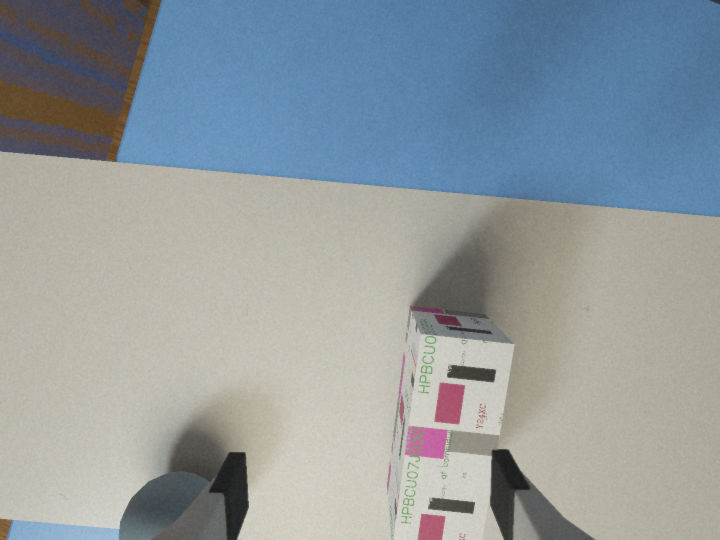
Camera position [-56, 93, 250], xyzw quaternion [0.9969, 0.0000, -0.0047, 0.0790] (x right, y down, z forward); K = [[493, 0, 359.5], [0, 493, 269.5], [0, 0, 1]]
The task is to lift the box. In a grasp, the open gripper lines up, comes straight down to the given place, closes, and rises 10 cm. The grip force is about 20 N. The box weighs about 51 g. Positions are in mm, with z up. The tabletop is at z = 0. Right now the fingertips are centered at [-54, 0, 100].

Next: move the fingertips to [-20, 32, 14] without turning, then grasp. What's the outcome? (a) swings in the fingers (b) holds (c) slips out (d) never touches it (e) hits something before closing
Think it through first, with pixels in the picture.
Open fingertips: [355, 319] and [518, 317]
Their height above the table: 14 mm
Way in: clear.
The fingers overlap it by 37 mm from their tips.
Width at the pads: 39 mm
Once gripped, the pads press on it head-on.
Weight: about 51 g
Center of mass: [441, 424], 49 mm horizontally from the middle of where it's gripped
The pads can hold that.
Answer: b
